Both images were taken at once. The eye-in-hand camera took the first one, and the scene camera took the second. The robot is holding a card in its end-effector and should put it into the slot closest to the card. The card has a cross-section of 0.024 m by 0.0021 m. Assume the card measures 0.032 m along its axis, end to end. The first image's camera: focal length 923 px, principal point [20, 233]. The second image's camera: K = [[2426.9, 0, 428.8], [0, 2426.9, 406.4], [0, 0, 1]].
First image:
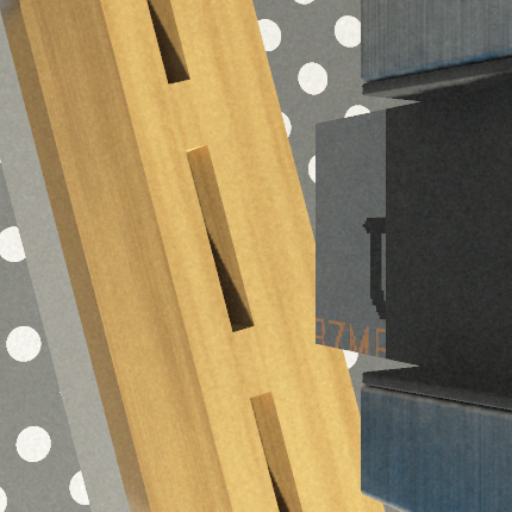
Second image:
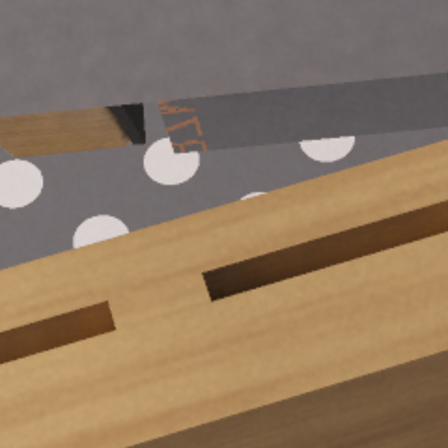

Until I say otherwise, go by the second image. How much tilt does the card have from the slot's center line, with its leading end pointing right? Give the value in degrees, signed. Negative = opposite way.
3
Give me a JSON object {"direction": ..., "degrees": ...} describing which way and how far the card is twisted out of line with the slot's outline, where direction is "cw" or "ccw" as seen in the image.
{"direction": "cw", "degrees": 14}
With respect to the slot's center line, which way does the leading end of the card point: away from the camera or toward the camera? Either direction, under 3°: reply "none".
none
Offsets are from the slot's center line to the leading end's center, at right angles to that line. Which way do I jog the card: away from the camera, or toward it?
away
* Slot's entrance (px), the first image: [220, 238]
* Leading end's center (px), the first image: [322, 233]
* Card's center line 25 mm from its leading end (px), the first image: [489, 233]
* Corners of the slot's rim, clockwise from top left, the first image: [185, 150], [207, 144], [254, 326], [232, 332]
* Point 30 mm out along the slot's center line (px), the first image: [344, 223]
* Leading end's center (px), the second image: [314, 130]
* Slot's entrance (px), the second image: [335, 249]
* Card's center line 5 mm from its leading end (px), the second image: [307, 99]
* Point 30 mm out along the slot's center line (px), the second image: [317, 70]
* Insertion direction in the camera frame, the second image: [0.02, 0.43, 0.90]
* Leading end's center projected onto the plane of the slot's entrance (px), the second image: [329, 263]
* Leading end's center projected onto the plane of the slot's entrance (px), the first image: [230, 243]
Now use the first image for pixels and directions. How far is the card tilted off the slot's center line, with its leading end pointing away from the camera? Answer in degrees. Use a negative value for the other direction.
-1
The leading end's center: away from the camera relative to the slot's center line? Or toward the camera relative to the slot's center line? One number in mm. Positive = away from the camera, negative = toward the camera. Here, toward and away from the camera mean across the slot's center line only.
1.5
